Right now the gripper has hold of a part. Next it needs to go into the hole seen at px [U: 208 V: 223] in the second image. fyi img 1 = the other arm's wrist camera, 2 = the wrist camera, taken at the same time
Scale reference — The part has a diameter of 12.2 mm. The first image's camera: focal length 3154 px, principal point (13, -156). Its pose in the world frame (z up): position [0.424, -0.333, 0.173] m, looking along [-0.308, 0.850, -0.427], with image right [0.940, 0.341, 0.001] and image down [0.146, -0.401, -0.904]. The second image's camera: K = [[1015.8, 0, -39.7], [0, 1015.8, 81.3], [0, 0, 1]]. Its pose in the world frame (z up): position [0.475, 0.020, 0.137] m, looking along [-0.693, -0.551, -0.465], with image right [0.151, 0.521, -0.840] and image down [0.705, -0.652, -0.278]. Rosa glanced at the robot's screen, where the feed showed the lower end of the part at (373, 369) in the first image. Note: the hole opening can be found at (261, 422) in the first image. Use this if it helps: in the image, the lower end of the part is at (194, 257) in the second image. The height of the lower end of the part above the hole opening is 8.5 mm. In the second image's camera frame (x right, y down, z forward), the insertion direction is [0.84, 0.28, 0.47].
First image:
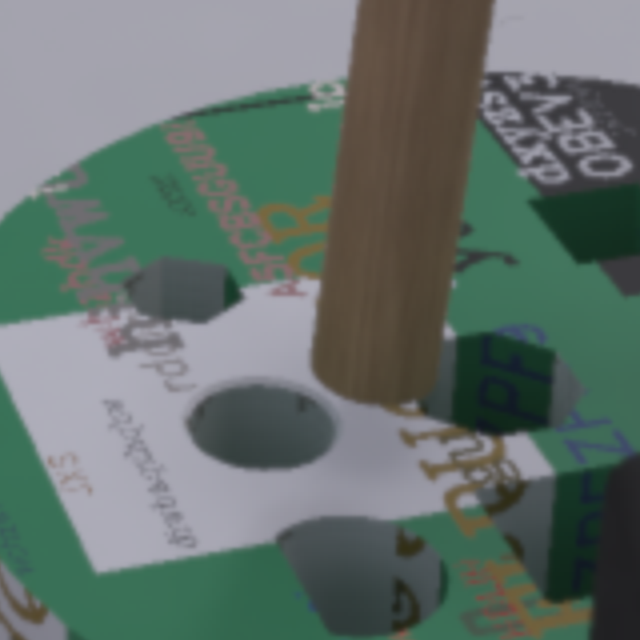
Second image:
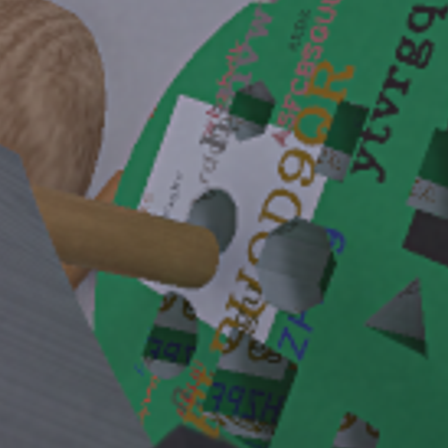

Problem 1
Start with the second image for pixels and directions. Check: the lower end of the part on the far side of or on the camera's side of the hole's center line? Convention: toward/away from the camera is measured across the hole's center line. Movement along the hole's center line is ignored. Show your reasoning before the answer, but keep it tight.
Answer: The second image: tip at (194, 257), hole at (208, 223)
The first image: tip at (373, 369), hole at (261, 422)
Let g be the gap along the axis, d the offset away from the second image's camera, and s the offset downward in the second image
s ≈ 7.2 mm
In the second image it looks 0.8 mm out along the axis: 0.73 g + 0.68 d - 0.02 s = 0.8
In the first image it looks 5.6 mm out along the axis: 0.81 g - 0.29 d - 0.51 s = 5.6
Solving: g = 8.6 mm, d = -7.9 mm
=> camera's side
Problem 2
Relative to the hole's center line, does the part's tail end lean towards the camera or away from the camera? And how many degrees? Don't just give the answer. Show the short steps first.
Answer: If it were straight, the part would be seen about 47° from end-on
It's seen about 43° from end-on
Its tail end leans 47 - 43 = 4° towards the camera, so its tip points away from the camera
=> towards, 4°
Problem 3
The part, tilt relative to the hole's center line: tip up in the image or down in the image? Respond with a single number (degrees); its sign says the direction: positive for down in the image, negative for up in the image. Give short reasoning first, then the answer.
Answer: Tip at (194, 257)
30 mm back along its center line: (76, 230)
If it were straight, that would be at (70, 224)
The difference has a component of 4.1 px down in the image
At about 5.7 px/mm, that's 4.1 / 5.7 = 0.7 mm
Its tail end leans asin(0.7 / 30) = 1° that way, so its tip points up in the image
=> -1
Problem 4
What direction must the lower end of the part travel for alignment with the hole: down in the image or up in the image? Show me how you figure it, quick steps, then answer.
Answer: Tip at (194, 257), hole at (208, 223)
Gap along the axis ≈ 8.5 mm
Pushed straight in, it lands at (227, 266)
Its miss has a component of 36.3 px down in the image
Scale that way ≈ 5.05 px/mm
Offset = 36.3 / 5.05 = 7.2 mm
=> up
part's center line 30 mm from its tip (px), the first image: (412, 95)
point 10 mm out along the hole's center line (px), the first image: (265, 336)
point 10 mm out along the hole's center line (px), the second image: (171, 212)
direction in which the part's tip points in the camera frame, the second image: [0.81, 0.25, 0.53]
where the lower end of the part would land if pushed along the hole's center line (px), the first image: (368, 443)
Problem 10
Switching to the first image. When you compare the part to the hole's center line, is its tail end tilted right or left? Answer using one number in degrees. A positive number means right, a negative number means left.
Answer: 4
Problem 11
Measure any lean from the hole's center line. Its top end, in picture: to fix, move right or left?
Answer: left
